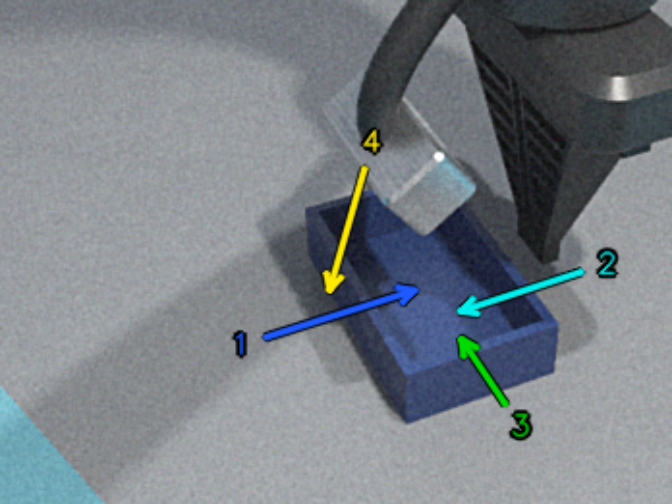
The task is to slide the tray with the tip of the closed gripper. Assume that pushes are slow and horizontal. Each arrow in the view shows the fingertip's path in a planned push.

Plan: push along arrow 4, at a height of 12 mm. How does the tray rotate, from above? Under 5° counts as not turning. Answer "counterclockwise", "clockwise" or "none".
counterclockwise

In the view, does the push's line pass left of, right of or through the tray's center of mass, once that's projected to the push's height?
Left of it

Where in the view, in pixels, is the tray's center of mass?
[424, 294]

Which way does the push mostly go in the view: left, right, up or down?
down
